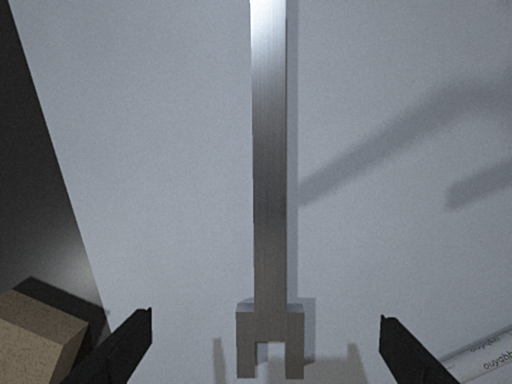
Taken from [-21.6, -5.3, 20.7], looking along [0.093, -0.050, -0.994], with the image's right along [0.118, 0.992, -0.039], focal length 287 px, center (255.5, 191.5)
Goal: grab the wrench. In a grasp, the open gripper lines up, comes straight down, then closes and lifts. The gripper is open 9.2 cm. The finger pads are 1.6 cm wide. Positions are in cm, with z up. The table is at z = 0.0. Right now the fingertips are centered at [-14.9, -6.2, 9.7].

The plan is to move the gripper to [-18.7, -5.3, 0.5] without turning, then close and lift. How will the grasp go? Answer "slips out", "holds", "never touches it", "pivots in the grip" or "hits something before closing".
holds

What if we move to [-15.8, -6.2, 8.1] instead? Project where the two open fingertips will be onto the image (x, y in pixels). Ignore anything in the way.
[162, 288] and [364, 294]

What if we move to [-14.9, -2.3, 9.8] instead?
[245, 317] and [480, 325]

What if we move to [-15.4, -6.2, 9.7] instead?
[150, 314] and [378, 322]

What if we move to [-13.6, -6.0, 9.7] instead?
[161, 354] and [386, 363]

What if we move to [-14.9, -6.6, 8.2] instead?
[155, 308] and [356, 314]

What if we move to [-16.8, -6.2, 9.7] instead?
[145, 281] and [375, 288]
